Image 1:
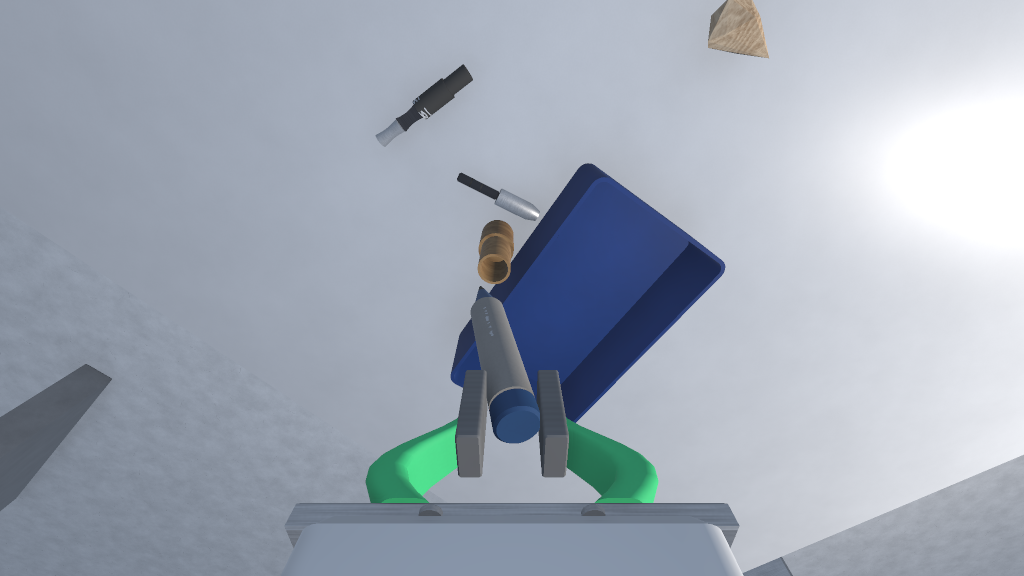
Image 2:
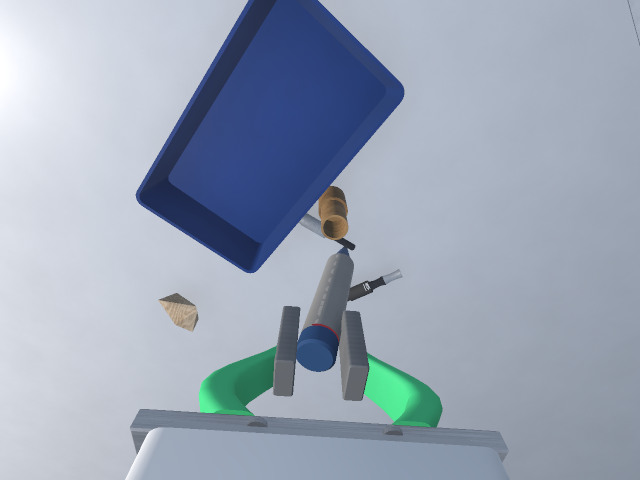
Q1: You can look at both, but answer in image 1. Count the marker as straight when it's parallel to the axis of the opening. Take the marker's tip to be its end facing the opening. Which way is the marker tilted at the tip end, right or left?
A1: Left
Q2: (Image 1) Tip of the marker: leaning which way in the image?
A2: Left
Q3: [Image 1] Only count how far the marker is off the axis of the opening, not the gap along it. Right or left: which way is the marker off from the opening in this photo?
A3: It's off to the left.
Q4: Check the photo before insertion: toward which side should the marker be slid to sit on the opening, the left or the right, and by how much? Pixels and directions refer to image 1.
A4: The right, 6.1 mm
